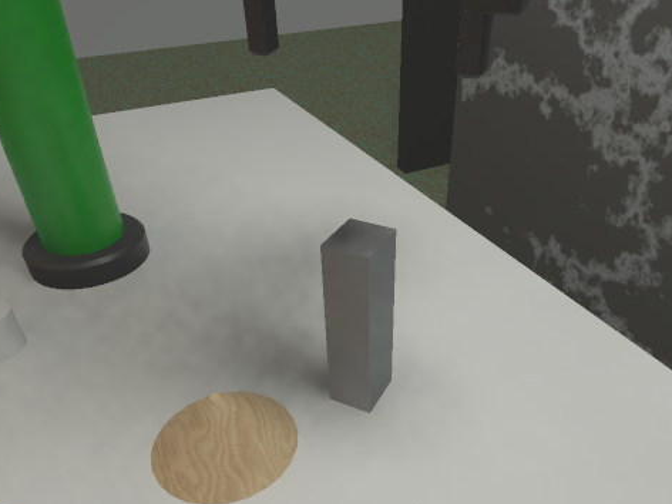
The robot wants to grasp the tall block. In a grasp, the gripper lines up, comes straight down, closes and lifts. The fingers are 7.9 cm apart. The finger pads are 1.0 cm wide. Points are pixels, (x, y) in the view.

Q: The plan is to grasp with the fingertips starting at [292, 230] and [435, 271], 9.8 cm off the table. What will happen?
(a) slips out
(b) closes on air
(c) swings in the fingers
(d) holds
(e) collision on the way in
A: d
